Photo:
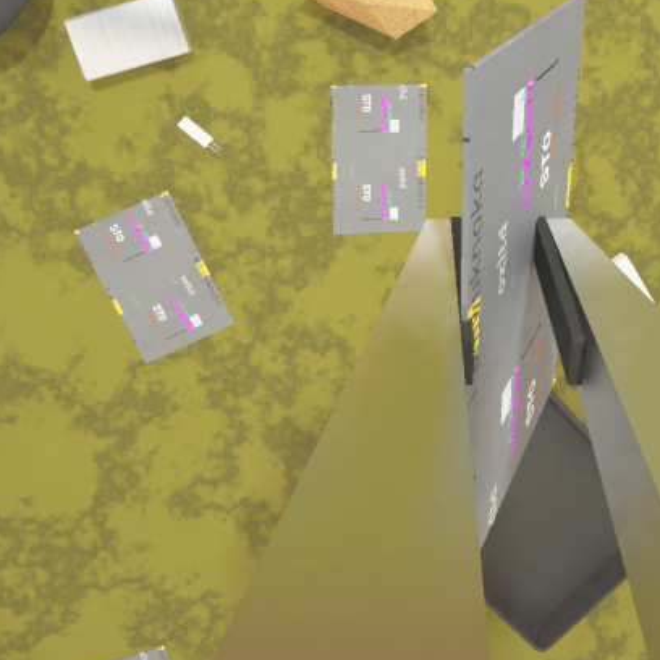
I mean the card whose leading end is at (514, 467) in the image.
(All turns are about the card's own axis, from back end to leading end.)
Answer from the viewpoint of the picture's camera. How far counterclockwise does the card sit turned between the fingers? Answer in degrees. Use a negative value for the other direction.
-25
